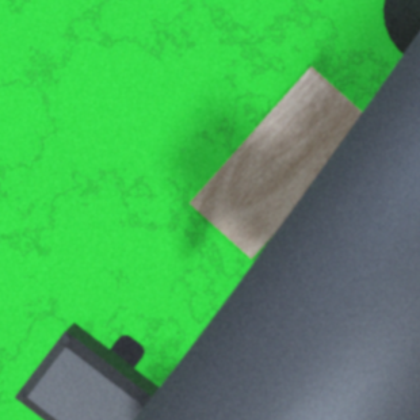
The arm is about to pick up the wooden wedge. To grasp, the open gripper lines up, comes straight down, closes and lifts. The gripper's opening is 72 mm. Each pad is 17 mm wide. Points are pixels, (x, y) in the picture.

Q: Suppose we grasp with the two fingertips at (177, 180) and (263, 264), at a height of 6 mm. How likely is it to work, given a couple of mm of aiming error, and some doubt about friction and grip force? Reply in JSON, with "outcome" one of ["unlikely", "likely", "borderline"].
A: {"outcome": "borderline"}
